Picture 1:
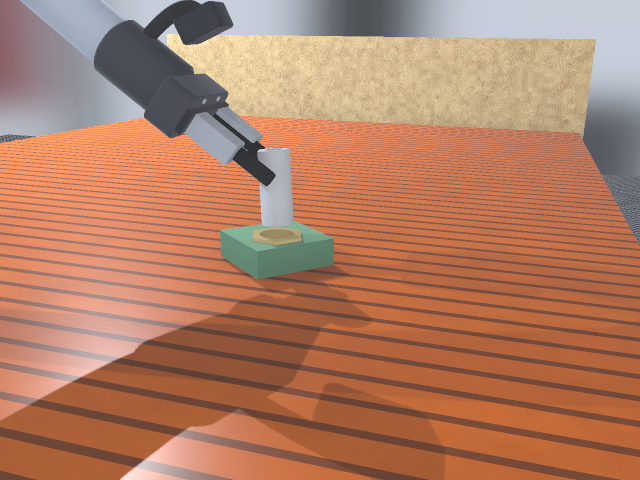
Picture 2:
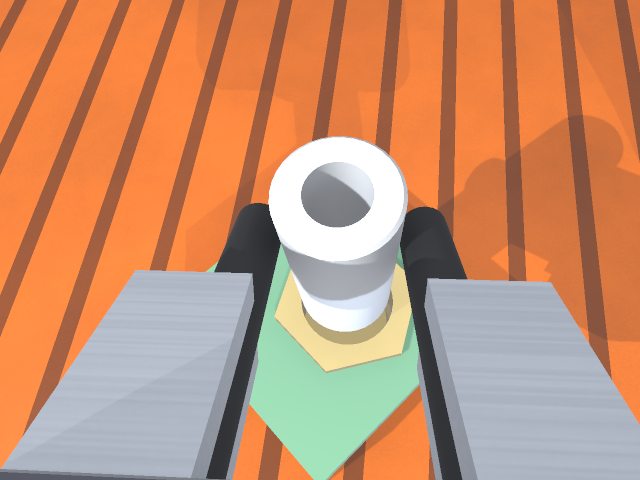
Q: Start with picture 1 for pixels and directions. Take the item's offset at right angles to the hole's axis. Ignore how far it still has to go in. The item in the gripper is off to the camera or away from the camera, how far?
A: Away from the camera, 0.7 mm.
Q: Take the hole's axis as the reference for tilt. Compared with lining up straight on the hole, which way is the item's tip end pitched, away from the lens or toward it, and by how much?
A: Toward the lens, 3.4°
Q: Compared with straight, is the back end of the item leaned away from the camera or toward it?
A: Away from the camera
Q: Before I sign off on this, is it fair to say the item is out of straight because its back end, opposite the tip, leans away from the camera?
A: Yes
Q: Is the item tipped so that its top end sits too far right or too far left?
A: left
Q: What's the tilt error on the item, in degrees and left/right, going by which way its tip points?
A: 3.0° right
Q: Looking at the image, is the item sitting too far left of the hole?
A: No
